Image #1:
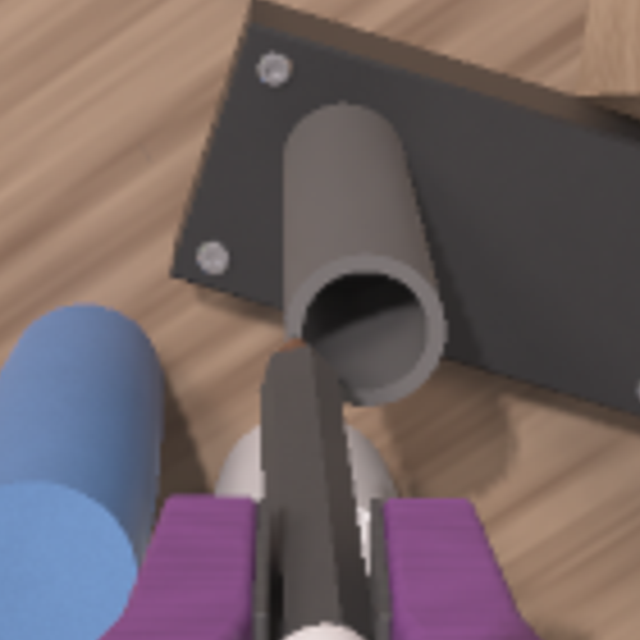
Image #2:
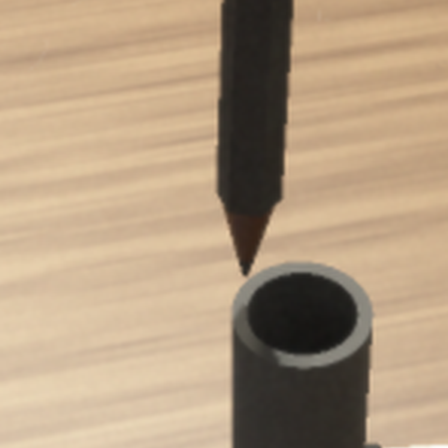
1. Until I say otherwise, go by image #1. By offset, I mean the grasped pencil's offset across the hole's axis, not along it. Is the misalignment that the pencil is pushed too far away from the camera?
No

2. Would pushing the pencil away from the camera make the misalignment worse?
No

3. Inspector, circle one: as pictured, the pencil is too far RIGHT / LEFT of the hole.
Left

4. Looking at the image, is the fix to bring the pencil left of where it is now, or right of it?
The fix is to bring it right.

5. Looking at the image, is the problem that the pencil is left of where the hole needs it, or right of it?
It's left of it.

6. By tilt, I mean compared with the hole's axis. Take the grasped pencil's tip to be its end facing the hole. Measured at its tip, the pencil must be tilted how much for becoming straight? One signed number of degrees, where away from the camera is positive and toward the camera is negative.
-2°

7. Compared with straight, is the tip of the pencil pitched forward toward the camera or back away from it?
The tip is pitched back away from the camera.

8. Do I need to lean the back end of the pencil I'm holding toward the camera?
No.
